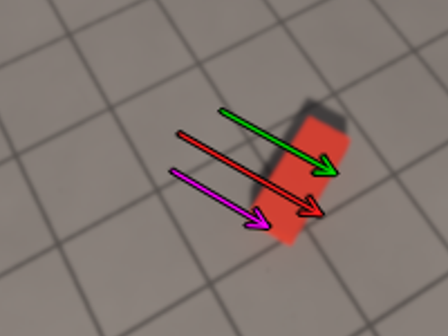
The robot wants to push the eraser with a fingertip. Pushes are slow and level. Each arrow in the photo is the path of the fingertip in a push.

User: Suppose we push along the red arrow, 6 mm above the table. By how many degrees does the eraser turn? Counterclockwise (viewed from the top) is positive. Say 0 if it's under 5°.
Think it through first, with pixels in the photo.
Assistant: The push goes from (179, 133) to (320, 214).
In the photo, it goes mostly right.
The center of mass is at (300, 179).
The push's line passes below the center of mass.
Pushing right, below the center of mass, turns it counterclockwise.
Answer: 50
